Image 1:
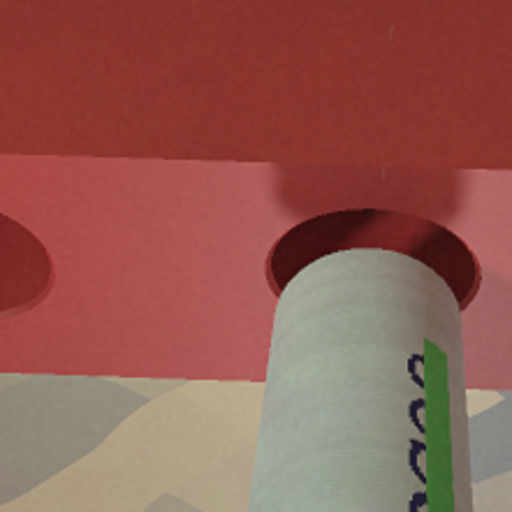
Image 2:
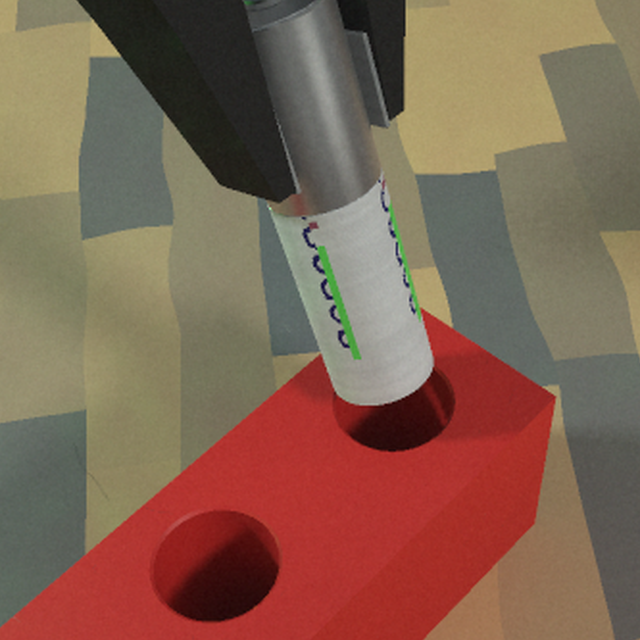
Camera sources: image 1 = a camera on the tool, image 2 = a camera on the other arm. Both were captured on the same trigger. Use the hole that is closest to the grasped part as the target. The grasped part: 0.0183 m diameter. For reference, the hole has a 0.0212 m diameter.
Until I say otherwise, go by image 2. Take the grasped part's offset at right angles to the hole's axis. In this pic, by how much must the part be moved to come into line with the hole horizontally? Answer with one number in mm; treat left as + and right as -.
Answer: -1.6 mm

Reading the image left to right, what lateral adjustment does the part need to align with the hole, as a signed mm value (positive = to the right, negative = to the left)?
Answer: +1.6 mm

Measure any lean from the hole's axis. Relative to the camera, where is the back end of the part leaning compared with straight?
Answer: Away from the camera

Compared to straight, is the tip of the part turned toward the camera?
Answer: Yes

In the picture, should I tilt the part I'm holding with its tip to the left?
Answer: Yes

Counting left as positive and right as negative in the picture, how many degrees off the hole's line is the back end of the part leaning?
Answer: 12°

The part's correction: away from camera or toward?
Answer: Toward the camera.
